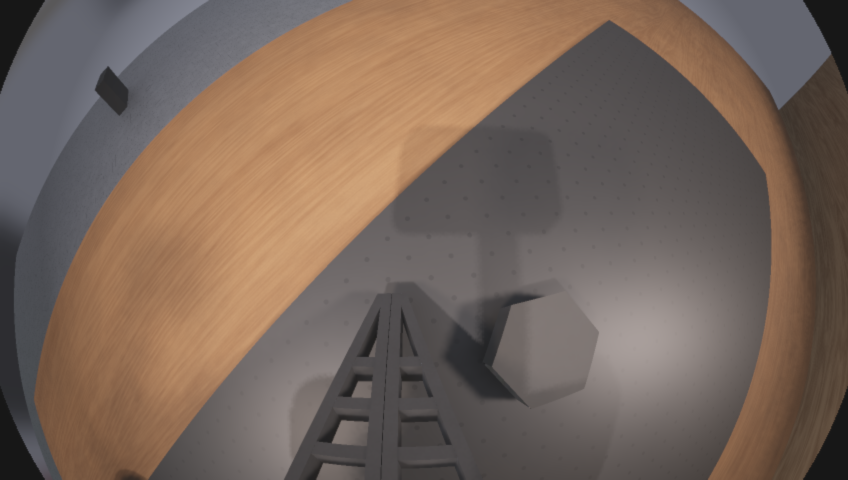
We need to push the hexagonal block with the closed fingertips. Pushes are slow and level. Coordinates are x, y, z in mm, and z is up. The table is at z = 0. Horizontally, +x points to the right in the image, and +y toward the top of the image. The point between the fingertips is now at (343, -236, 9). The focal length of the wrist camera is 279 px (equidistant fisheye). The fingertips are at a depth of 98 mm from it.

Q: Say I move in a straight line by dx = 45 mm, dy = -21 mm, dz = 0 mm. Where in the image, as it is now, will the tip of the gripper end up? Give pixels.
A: (516, 356)

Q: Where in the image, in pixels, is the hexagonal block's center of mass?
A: (542, 348)

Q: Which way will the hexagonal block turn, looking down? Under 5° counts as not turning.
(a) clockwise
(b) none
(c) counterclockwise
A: c

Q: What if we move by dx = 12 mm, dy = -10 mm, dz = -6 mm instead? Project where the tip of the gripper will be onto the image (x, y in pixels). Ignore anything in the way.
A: (425, 330)
